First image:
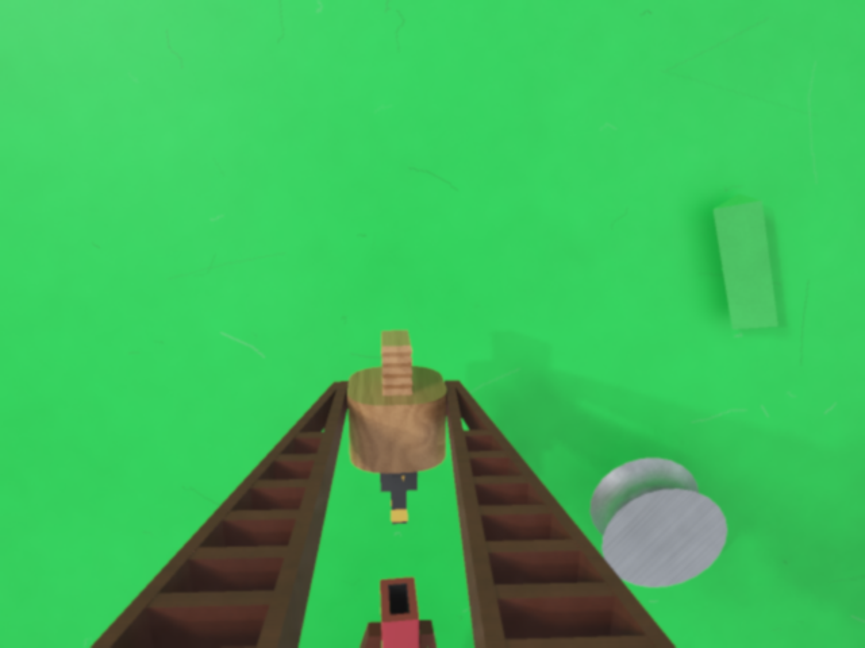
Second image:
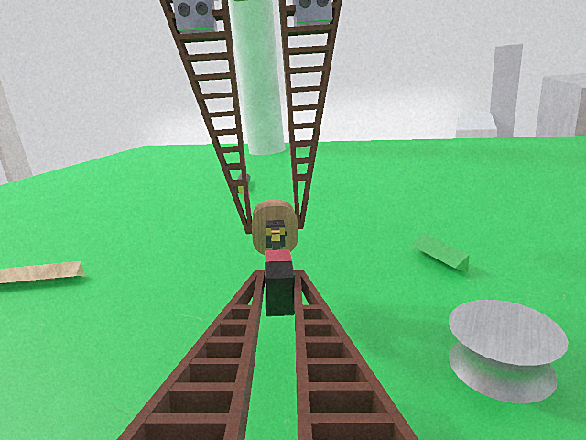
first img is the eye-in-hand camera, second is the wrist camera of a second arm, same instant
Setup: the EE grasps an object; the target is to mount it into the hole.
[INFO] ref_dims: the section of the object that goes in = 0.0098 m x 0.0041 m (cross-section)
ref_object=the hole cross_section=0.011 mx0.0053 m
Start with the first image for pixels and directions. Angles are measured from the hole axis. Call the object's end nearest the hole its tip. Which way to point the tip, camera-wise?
Away from the camera.
